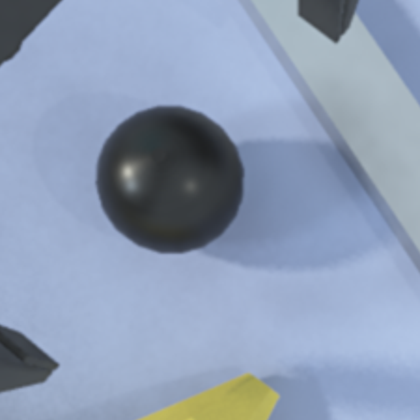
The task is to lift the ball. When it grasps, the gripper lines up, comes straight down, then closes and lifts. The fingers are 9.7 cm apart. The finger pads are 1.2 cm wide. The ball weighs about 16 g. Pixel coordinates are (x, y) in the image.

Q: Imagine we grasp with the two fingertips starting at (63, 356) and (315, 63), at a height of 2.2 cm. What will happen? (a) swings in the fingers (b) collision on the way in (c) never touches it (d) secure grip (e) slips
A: d
